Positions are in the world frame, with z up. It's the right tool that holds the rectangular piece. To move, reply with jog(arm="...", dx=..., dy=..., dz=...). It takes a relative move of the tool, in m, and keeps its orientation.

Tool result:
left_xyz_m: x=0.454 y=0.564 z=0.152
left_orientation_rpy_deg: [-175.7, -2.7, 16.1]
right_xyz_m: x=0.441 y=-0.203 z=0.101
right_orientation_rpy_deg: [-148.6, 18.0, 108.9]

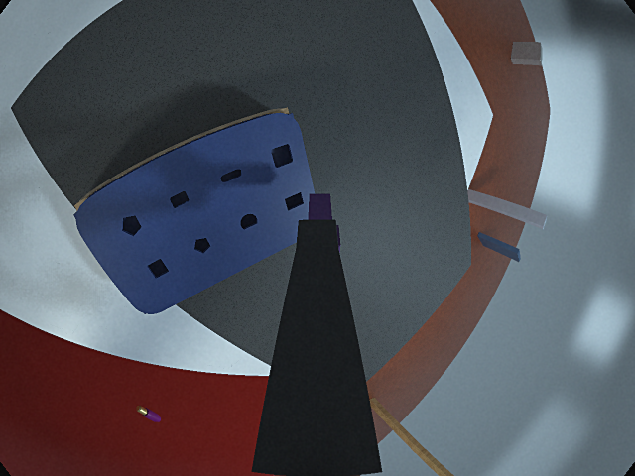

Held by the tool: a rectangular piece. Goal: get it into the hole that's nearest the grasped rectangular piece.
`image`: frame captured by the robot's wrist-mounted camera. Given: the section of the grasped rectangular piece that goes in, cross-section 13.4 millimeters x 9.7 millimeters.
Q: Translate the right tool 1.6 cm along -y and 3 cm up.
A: jog(arm="right", dx=0.000, dy=-0.016, dz=0.030)
